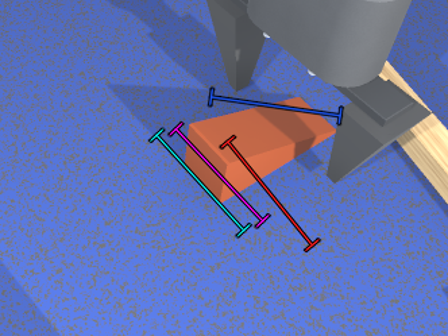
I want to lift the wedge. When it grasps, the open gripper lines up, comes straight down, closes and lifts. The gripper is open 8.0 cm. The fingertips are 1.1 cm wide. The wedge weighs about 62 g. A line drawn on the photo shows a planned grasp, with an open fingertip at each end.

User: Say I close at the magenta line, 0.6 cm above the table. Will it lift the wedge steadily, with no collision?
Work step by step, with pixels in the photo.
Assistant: Open fingertips: (176, 129) and (262, 220)
Way in: clear.
The fingers overlap it by 3.3 cm from their tips.
Width at the pads: 3.2 cm
Once gripped, the pads press on it head-on.
Weight: about 62 g
Center of mass: (247, 145), 2.3 cm horizontally from the middle of where it's gripped
The pads can hold that.
Answer: Yes
